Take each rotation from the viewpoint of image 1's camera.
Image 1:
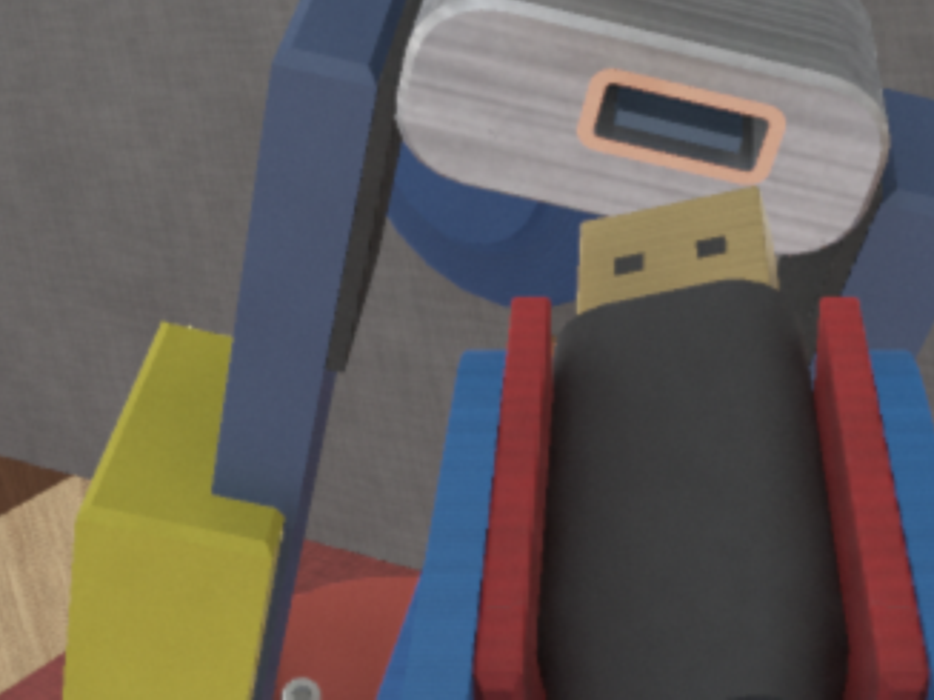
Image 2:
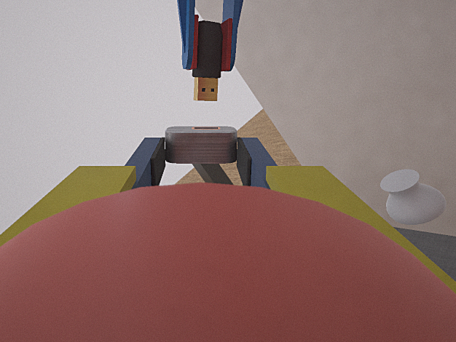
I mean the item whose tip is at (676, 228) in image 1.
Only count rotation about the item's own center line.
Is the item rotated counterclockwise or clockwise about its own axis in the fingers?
Counterclockwise
